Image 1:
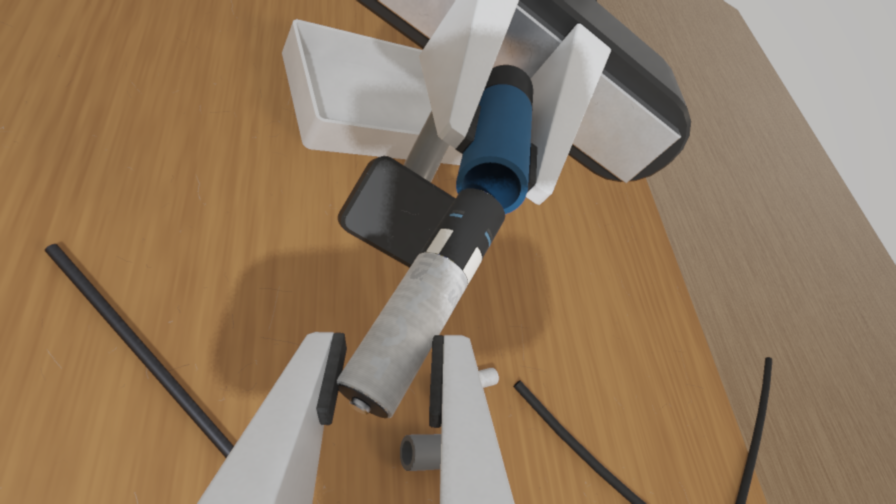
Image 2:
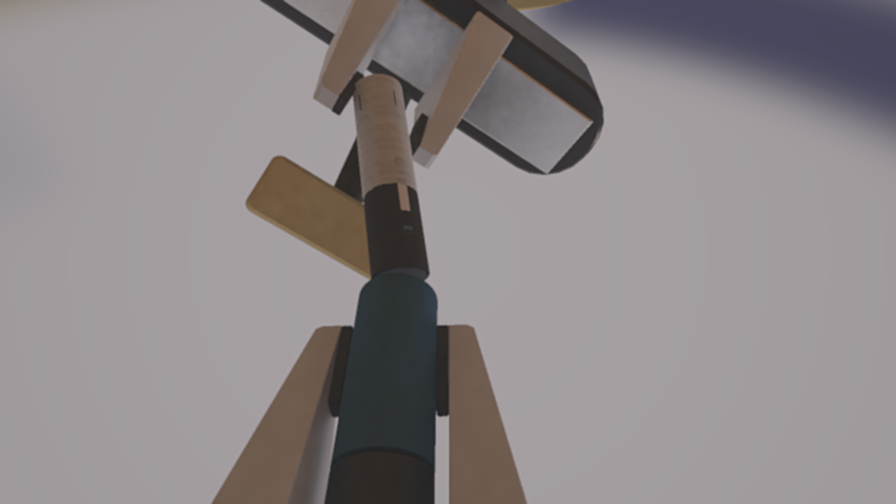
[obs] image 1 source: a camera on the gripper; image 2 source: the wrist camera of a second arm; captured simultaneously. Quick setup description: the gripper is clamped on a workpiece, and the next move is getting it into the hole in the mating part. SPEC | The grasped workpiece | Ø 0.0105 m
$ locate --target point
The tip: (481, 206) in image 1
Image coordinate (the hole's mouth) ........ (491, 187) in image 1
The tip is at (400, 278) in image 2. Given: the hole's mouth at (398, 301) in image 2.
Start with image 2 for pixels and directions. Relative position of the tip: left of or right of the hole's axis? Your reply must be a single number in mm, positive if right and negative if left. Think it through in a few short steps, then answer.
Tip at (400, 278), hole at (398, 301)
Gap along the axis ≈ 2.0 mm
Pushed straight in, it lands at (400, 286)
Its miss has a component of 0.6 px right
Scale that way ≈ 5.68 px/mm
Offset = 0.6 / 5.68 = 0.1 mm
Answer: 0.1
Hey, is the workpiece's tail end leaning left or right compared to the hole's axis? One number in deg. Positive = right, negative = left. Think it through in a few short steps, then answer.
Tip at (400, 278)
30 mm back along its center line: (383, 143)
If it were straight, that would be at (409, 183)
The difference has a component of 27.9 px left
At about 4.78 px/mm, that's 27.9 / 4.78 = 5.8 mm
Its tail end leans asin(5.8 / 30) = 11° that way, so its tip points right
Answer: -11
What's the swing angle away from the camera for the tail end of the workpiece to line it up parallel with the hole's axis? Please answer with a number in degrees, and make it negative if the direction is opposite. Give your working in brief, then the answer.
Tip at (400, 278)
30 mm back along its center line: (383, 143)
If it were straight, that would be at (409, 183)
The difference has a component of 43.3 px closer to the camera
At about 4.06 px/mm, that's 43.3 / 4.06 = 10.7 mm
Its tail end leans asin(10.7 / 30) = 21° that way, so its tip points farther from the camera
Answer: 21
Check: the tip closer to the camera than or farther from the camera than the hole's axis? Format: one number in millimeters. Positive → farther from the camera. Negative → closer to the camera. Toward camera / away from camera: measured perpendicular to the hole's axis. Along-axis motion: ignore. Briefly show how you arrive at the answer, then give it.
Image 2: tip at (400, 278), hole at (398, 301)
Image 1: tip at (481, 206), hole at (491, 187)
Let g be the gap along the axis, d the offset away from image 2's camera, and s the offset to the right in image 2
s ≈ 0.1 mm
In image 2 it looks 4.0 mm out along the axis: 0.73 g - 0.68 d = 4.0
In image 1 it looks -1.3 mm across the axis (right is positive): 0.39 d + 0.92 s = -1.3
Solving: g = 2.2 mm, d = -3.6 mm
Answer: -3.6
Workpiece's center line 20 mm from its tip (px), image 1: (433, 284)
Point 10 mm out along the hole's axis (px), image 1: (486, 218)
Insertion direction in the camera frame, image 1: [0.14, -0.66, 0.74]
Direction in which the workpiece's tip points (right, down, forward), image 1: [0.46, -0.74, 0.49]
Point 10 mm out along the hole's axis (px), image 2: (401, 263)
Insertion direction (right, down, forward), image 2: [0.00, 0.66, -0.75]
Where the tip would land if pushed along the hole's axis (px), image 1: (482, 200)
